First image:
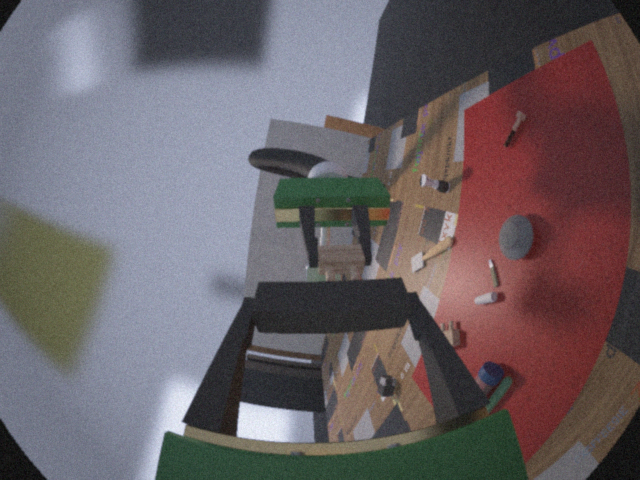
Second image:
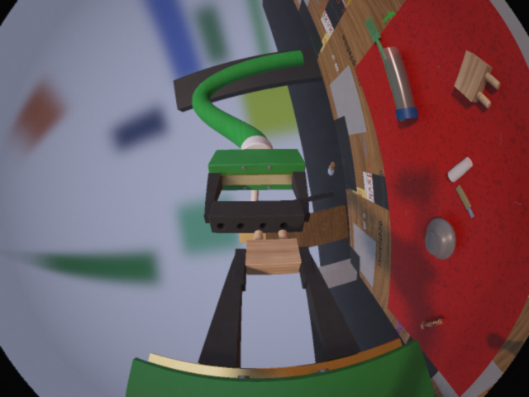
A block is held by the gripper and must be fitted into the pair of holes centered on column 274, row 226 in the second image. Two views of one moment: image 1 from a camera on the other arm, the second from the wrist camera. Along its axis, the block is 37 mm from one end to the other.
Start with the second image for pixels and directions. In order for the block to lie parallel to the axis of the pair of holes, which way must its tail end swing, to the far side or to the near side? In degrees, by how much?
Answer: 0 degrees
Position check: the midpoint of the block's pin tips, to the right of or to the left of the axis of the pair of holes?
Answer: left
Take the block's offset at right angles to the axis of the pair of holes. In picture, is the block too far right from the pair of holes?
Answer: No
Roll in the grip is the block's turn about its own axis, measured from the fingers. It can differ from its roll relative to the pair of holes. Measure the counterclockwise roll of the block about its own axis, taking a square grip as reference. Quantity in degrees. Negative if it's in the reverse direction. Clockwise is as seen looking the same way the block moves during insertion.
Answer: 0
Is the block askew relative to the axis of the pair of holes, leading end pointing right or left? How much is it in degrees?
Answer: 0 degrees
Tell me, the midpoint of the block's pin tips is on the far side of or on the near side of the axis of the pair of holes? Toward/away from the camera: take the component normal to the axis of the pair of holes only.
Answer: near side
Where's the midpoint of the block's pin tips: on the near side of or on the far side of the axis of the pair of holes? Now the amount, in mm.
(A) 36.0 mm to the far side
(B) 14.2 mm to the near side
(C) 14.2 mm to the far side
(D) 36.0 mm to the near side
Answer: B
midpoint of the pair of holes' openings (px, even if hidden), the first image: [356, 289]
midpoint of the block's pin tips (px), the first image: [343, 280]
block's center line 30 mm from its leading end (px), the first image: [339, 255]
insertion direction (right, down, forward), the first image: [0.01, 0.52, -0.86]
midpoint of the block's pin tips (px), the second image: [270, 232]
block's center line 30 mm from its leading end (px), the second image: [272, 261]
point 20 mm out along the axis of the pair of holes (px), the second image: [275, 241]
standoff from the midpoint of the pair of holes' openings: 22.6 mm
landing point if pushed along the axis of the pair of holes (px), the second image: [269, 215]
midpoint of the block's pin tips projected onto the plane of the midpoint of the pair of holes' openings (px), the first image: [347, 303]
